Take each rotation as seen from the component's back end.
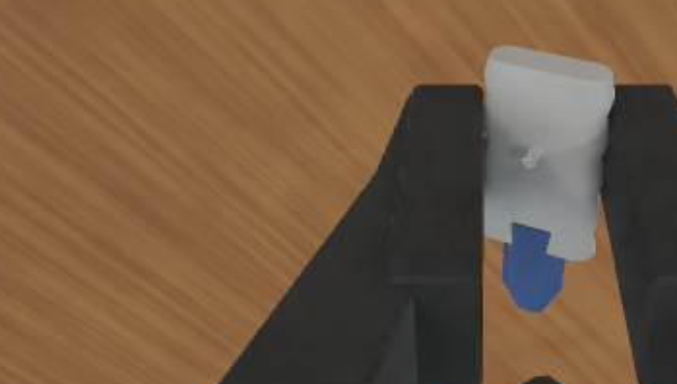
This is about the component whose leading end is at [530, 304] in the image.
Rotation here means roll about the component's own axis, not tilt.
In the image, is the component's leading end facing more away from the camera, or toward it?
Away
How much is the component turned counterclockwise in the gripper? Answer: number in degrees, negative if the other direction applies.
-22.0
